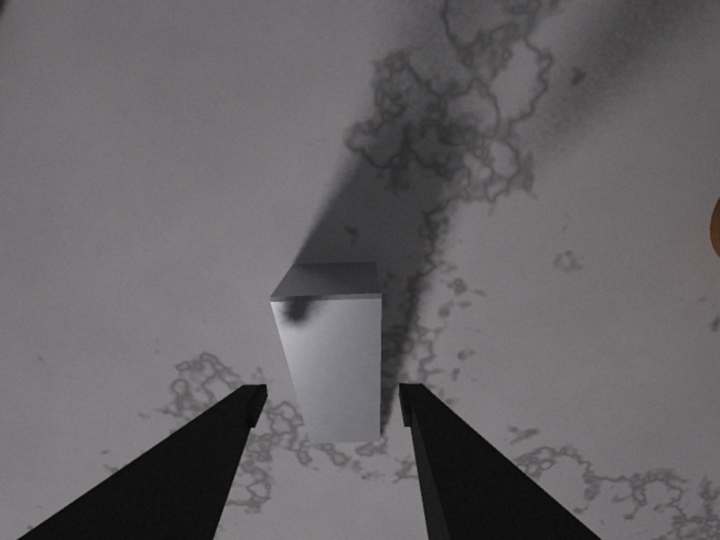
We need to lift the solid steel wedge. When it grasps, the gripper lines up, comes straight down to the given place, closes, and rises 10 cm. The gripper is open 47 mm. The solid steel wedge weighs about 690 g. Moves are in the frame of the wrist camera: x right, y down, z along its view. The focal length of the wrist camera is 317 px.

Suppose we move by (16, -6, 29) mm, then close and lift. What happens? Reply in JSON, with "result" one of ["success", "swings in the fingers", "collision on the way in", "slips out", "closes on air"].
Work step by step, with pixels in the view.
Open fingertips: (321, 352) and (425, 351)
Their height above the table: 18 mm
Way in: a finger hits the solid steel wedge at (313, 360).
Answer: {"result": "collision on the way in"}

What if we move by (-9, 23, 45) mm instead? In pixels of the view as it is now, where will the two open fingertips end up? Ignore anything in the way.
(274, 402) and (368, 401)

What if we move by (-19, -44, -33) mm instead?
(155, 264) and (340, 263)
